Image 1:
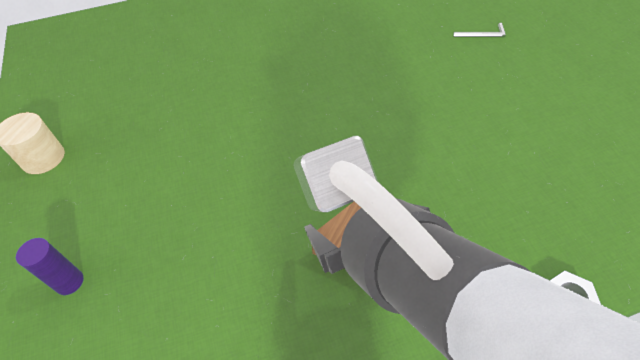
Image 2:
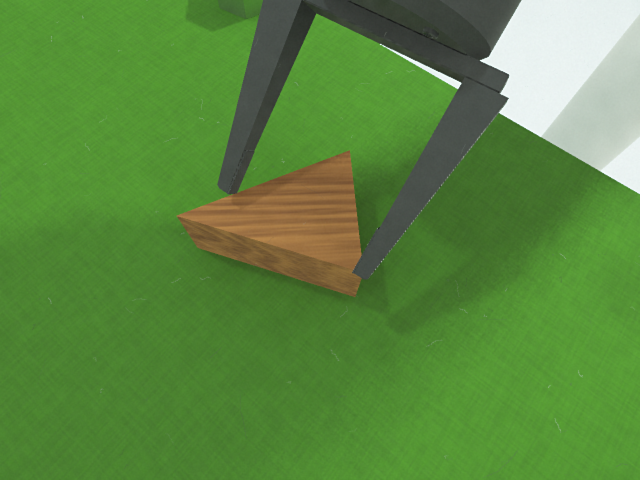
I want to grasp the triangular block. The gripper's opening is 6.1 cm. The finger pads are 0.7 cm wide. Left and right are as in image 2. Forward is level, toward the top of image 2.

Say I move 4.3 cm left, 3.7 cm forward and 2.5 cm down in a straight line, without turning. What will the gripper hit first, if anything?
The triangular block
